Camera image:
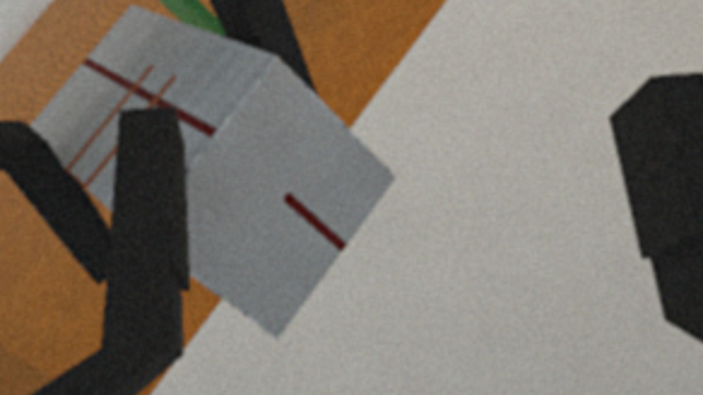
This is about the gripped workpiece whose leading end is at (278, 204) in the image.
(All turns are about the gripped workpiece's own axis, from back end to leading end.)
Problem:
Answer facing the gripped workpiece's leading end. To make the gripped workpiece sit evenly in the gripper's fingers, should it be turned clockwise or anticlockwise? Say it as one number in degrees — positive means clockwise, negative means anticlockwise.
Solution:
18.4

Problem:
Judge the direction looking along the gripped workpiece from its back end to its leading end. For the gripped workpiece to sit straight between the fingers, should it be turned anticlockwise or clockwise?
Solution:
anticlockwise

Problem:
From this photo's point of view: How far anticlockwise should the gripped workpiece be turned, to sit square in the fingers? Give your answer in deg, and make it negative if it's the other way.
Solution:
-18.4

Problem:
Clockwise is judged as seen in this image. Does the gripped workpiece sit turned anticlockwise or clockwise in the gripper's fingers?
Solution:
anticlockwise
